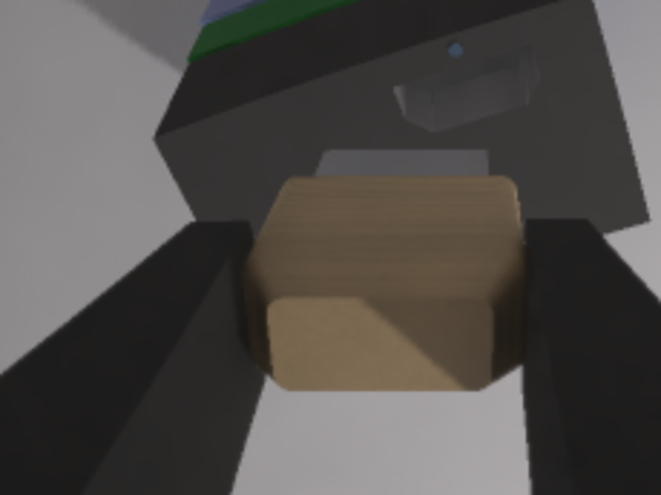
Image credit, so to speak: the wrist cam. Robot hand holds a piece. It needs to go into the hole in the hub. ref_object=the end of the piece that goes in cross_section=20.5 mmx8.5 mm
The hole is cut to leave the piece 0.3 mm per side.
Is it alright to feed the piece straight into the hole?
No. Swing the piece's back end 2.6 degrees right and 9.7 degrees farther from the camera, pivoting on its tip. Turn it 17.9 degrees counterclockwise, as seen from its back end. Shift the piece 9.7 mm right and 1.1 mm closer to the camera. Then guide it straight in.
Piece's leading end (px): (406, 180)
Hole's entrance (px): (470, 92)
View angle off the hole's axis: 24.1 degrees
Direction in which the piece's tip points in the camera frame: [0.00, -0.48, 0.88]
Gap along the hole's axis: 23.5 mm
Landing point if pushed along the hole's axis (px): (405, 104)
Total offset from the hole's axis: 9.8 mm
